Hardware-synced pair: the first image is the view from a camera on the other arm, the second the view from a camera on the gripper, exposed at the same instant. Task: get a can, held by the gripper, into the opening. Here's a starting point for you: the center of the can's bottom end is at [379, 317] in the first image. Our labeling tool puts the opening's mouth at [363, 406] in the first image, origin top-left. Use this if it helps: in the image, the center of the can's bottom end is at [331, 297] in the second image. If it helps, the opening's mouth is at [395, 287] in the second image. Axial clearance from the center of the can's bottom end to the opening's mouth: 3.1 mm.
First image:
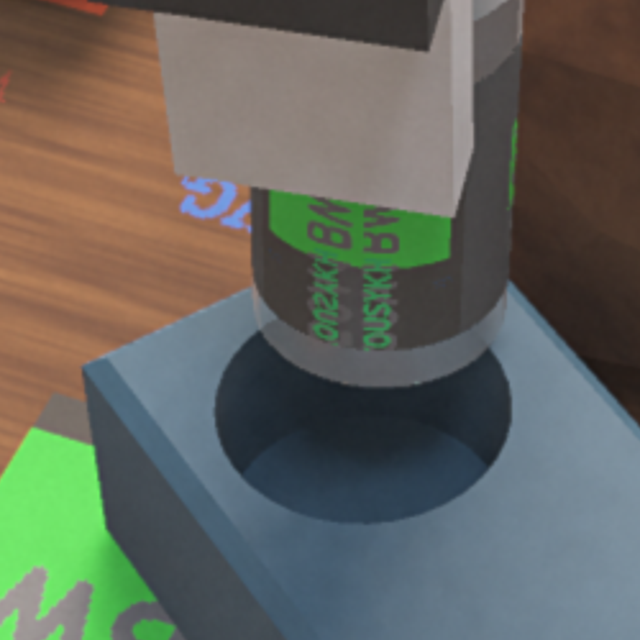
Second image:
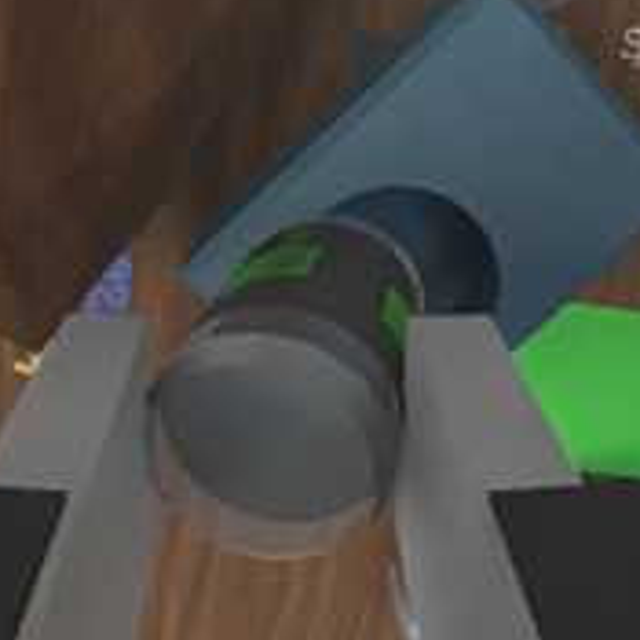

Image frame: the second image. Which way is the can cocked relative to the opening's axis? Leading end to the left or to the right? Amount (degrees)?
right, 8°
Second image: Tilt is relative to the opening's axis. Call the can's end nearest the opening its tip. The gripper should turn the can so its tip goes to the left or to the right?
So the tip goes to the left.
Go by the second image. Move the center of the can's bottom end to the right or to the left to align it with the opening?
right
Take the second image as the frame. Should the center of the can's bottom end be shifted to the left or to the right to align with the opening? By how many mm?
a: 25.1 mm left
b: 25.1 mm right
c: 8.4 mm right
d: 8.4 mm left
c
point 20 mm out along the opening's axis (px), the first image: [358, 259]
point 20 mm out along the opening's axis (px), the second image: [404, 349]
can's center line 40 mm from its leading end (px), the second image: [265, 452]
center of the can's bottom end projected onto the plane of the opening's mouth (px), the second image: [331, 289]
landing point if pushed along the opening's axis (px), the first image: [380, 339]
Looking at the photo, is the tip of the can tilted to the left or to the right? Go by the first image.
To the left.
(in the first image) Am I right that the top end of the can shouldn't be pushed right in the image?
Yes
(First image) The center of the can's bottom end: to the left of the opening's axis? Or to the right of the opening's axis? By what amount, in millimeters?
right, 1.8 mm
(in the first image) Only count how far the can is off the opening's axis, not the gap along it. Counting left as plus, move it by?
1.8 mm
